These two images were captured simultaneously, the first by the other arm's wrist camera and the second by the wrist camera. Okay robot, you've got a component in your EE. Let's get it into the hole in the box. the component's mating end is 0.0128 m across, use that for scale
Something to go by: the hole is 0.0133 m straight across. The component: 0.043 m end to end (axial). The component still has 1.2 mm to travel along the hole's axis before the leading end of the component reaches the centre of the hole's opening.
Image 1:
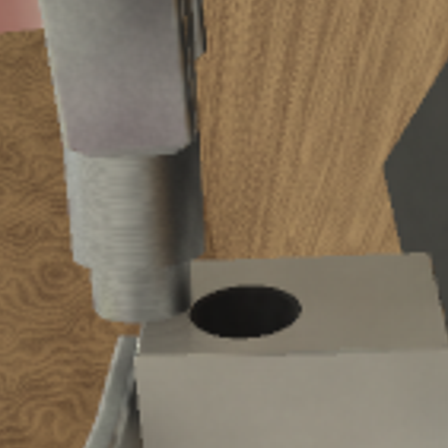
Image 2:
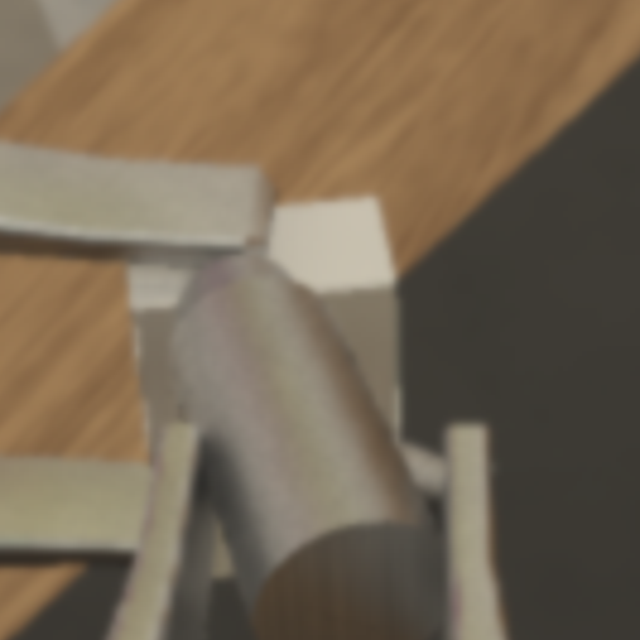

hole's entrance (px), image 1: (245, 310)
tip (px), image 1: (143, 307)
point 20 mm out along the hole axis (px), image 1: (236, 167)
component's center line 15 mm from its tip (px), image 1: (135, 194)
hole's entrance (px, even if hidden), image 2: (247, 400)
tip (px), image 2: (236, 305)
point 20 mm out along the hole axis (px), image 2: (261, 531)
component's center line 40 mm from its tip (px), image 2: (347, 579)
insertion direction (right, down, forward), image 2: [-0.05, -0.57, 0.82]
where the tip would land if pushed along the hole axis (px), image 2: (235, 299)
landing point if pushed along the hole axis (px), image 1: (144, 315)

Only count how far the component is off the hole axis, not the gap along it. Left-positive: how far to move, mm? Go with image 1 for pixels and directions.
-13 mm

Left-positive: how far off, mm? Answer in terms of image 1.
13 mm

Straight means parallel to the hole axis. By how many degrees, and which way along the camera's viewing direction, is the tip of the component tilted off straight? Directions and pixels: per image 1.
10° toward the camera

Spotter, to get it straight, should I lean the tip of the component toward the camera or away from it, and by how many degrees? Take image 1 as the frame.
Away from the camera, 10°

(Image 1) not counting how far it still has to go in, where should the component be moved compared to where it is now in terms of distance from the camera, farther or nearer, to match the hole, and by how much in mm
nearer, 1 mm

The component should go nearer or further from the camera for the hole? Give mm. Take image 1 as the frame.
Nearer, 1 mm.
